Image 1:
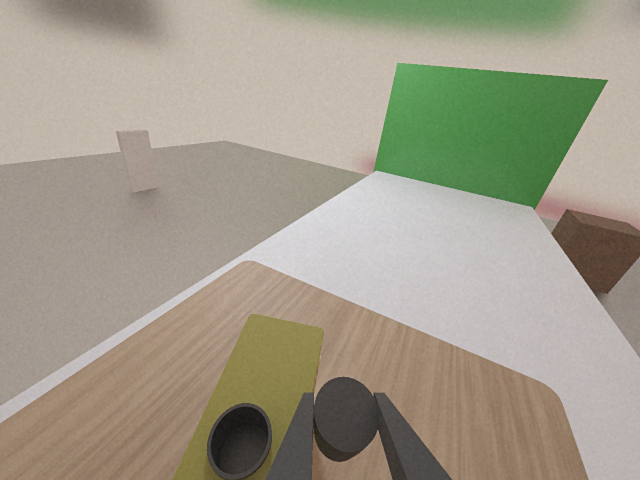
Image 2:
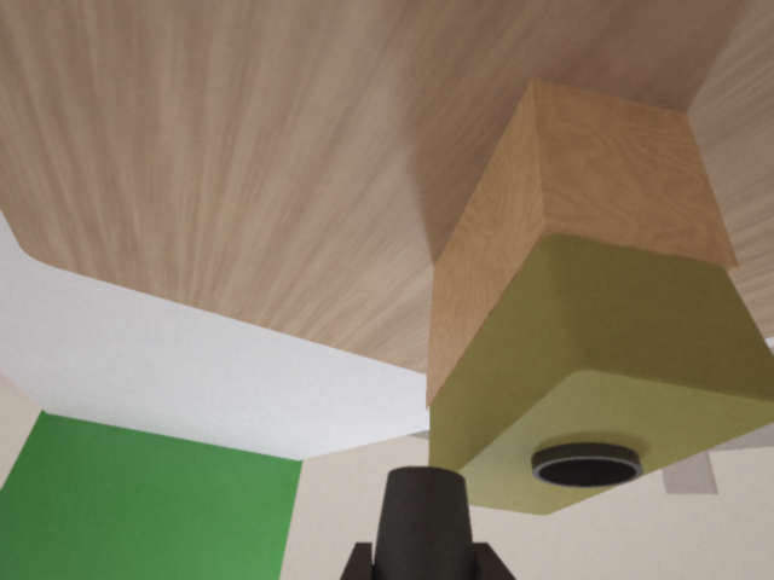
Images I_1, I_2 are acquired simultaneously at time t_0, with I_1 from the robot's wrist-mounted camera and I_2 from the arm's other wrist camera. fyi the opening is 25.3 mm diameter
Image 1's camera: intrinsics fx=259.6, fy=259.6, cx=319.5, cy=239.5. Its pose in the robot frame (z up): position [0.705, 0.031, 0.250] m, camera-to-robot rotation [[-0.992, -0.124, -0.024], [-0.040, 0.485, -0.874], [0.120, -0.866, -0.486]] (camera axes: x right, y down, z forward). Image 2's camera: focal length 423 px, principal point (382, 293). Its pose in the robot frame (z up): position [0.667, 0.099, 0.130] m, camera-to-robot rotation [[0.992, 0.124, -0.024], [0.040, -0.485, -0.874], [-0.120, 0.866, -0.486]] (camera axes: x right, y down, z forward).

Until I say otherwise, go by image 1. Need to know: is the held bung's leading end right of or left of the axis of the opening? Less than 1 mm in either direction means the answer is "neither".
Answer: right

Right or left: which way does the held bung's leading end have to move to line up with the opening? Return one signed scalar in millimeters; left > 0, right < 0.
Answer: 44.4

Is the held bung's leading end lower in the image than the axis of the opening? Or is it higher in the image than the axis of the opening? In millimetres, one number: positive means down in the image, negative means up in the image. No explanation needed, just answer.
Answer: -2.3

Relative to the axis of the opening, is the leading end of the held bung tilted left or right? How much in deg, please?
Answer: 0°

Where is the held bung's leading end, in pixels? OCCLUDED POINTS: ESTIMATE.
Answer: (337, 431)

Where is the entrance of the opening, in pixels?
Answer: (240, 437)

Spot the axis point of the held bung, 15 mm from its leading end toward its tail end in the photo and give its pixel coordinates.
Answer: (342, 420)

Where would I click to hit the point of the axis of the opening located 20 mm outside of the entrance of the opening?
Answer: (235, 422)

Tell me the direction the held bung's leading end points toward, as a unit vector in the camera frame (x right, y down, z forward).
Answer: [-0.09, 0.78, 0.62]

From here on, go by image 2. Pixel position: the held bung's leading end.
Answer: (426, 478)

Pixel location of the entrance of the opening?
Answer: (585, 473)

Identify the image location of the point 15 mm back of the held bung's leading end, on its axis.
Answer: (424, 538)

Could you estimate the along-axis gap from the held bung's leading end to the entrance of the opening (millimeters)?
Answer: 4.7

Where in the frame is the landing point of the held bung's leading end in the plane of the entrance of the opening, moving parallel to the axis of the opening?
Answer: (426, 461)

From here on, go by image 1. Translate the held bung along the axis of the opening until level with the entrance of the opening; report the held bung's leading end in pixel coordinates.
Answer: (336, 434)
